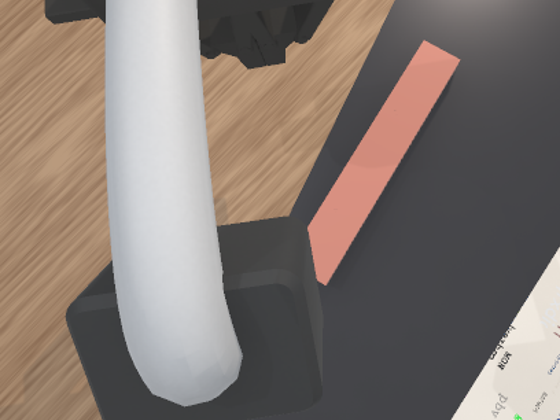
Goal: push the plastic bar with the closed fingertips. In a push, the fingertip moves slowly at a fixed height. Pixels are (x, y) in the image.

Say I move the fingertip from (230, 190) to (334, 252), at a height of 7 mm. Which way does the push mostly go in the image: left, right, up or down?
right

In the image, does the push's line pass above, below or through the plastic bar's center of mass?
Below it

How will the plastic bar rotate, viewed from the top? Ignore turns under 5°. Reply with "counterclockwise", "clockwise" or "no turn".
counterclockwise
